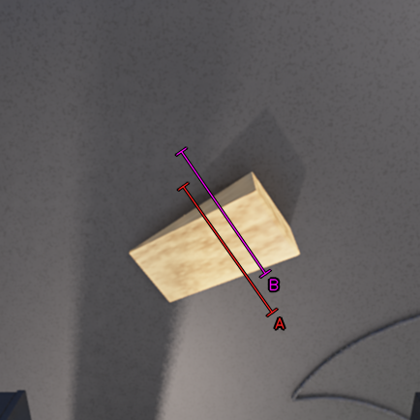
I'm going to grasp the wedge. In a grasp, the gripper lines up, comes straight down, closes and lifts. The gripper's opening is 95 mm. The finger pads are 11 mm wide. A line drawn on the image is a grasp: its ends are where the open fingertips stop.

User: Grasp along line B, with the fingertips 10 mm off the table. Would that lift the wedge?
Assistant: Yes.
